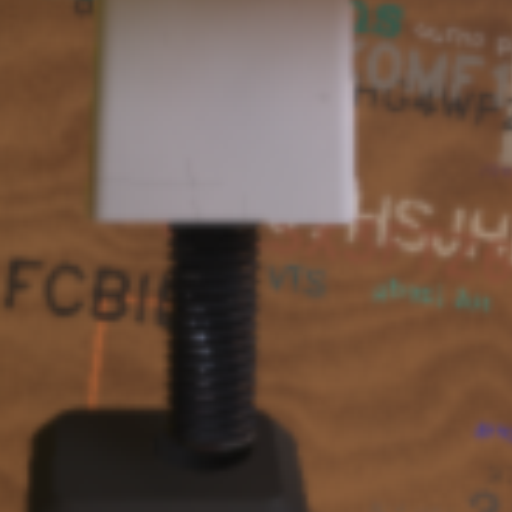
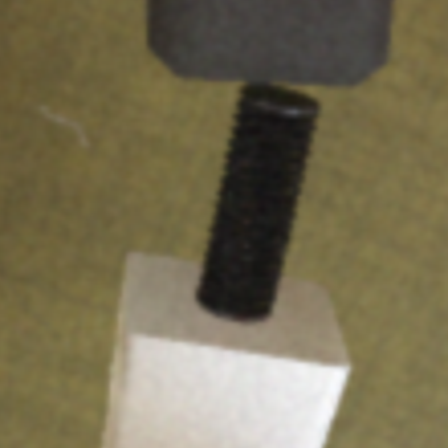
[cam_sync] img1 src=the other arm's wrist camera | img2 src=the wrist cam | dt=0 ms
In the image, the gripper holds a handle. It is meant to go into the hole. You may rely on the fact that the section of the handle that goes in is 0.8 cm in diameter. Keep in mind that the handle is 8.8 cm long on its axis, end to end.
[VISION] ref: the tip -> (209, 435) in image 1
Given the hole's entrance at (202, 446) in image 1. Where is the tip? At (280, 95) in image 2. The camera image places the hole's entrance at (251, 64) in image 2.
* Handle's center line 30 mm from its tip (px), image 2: (216, 382)
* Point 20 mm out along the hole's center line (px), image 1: (209, 238)
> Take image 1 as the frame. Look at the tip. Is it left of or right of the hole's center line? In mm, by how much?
Right, 0.6 mm
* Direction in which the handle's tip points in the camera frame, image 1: [0.00, 0.87, 0.49]
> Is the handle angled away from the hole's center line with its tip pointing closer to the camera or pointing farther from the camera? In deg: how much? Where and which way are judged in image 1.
Closer, 7.9°
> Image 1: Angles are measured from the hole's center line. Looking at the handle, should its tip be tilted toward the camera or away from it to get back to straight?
away
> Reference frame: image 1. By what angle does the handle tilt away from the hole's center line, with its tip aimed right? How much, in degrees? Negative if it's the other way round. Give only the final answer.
0.7
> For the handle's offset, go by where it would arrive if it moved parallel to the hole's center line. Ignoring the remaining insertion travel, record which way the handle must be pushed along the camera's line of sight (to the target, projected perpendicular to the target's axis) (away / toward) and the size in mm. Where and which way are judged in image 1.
Away, 2.8 mm
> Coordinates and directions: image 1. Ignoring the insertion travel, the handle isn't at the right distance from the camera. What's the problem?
It's too close to the camera.
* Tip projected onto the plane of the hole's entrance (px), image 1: (208, 462)
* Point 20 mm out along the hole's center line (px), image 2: (237, 265)
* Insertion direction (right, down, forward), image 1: [0.00, 0.80, 0.60]
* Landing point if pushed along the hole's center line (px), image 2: (282, 67)
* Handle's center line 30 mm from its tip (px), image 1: (216, 92)
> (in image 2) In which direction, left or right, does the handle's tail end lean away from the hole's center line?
Left
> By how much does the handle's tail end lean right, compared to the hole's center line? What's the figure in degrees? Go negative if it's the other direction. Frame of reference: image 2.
-7.9
